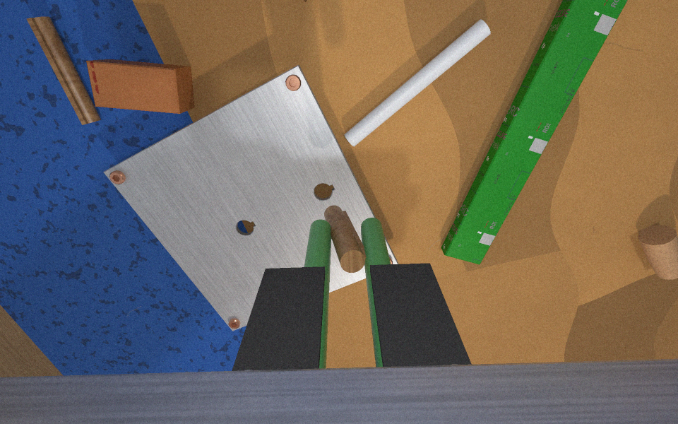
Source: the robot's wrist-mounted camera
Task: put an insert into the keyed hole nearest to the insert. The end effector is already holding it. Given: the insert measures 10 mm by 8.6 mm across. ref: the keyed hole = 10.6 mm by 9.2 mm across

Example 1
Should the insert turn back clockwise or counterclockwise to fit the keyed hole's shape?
counterclockwise
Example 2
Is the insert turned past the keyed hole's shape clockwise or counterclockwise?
clockwise
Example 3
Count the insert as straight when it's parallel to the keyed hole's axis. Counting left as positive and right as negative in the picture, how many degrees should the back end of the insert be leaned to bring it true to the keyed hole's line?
9°
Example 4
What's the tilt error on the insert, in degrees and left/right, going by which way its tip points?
9° left
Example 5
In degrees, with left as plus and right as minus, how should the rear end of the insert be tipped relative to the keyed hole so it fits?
+9°
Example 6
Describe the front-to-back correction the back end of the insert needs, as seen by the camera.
Leaning away from the camera
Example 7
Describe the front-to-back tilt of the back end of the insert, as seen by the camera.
Leaning toward the camera
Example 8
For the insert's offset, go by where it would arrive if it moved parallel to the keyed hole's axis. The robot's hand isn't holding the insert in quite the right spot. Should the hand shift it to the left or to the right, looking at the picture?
It should shift it to the left.
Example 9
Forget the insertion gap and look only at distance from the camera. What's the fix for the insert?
Move it toward the camera.
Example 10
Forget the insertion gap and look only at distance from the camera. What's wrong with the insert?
Too far from the camera.
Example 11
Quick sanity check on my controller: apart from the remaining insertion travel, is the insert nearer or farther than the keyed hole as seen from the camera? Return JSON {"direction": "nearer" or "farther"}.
{"direction": "farther"}
